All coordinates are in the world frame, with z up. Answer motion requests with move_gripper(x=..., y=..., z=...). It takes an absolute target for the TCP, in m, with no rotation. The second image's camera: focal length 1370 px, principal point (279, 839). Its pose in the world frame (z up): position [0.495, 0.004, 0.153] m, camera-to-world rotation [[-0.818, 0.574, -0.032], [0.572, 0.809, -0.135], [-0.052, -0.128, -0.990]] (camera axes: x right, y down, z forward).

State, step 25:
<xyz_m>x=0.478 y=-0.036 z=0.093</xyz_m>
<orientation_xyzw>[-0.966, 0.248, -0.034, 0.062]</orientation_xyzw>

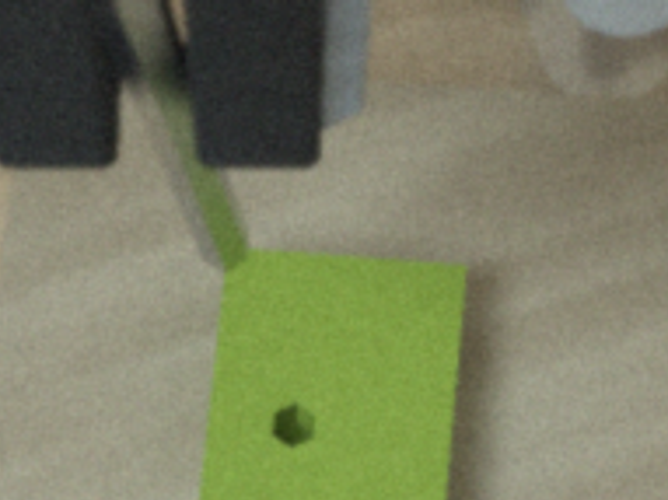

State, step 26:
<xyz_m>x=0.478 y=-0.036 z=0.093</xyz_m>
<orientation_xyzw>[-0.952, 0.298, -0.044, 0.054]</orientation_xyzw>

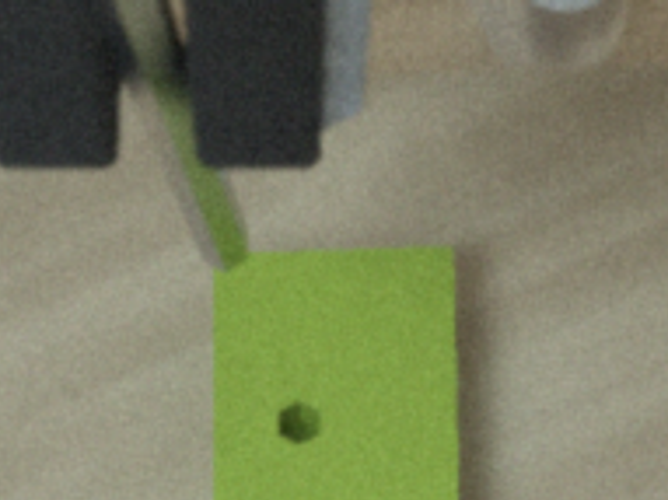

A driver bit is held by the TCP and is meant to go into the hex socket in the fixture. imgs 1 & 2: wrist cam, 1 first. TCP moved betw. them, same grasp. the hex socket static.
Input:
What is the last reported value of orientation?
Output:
[-0.952, 0.298, -0.044, 0.054]
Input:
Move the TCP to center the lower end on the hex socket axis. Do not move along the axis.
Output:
move_gripper(x=0.475, y=-0.034, z=0.093)
